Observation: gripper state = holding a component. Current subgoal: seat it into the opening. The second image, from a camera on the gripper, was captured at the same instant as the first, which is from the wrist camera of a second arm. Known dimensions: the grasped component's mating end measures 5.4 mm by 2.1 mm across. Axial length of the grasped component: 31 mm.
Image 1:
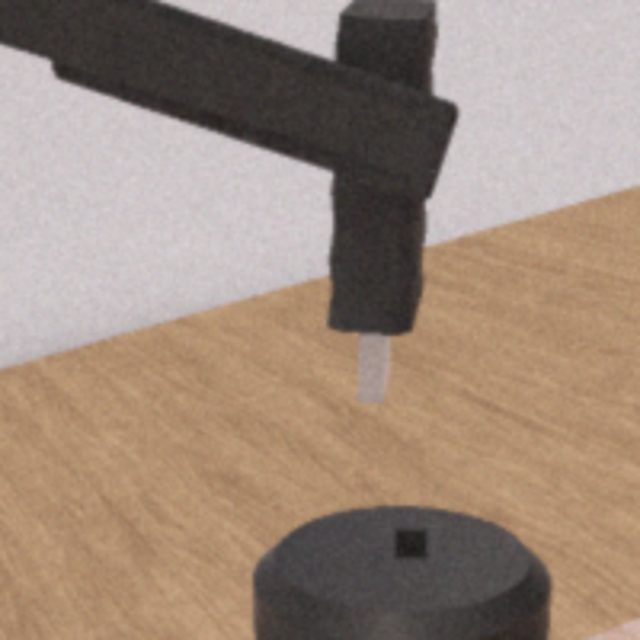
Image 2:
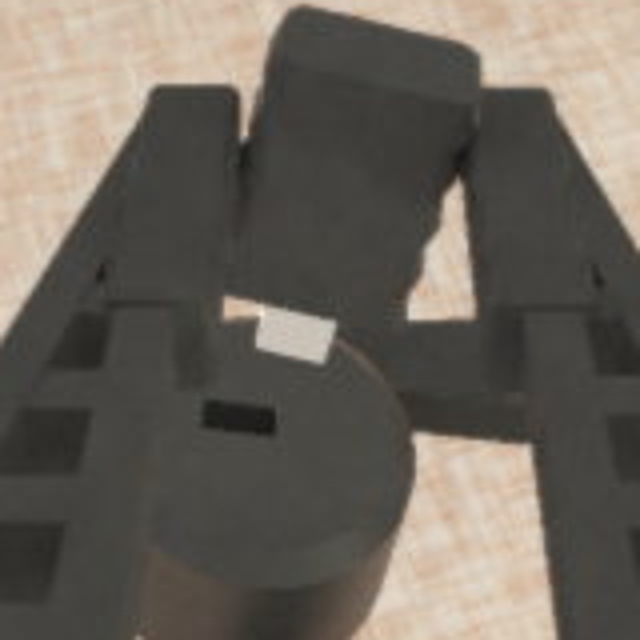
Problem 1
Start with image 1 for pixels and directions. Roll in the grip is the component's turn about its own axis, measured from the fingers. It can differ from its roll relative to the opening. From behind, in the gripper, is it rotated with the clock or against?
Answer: with
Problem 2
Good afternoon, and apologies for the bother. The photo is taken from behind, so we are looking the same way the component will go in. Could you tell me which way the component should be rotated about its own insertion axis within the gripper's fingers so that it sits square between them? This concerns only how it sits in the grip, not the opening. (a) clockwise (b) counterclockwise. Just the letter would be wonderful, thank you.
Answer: b
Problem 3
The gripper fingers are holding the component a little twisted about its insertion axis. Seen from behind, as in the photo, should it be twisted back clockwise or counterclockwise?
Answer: Counterclockwise
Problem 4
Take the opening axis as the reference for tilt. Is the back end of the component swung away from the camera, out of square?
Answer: No
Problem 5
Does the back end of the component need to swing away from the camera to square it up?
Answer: Yes
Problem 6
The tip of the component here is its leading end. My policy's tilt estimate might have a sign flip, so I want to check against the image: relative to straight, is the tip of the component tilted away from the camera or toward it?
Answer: The tip is tilted away from the camera.
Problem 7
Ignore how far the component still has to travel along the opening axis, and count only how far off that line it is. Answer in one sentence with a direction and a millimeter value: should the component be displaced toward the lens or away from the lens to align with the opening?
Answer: It should be displaced 2.3 mm away from the lens.
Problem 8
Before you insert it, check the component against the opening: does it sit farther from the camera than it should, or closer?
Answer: Closer
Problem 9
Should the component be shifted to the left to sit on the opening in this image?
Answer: No
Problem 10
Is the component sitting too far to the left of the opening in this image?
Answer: Yes
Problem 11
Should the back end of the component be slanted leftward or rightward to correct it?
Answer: It should be slanted leftward.
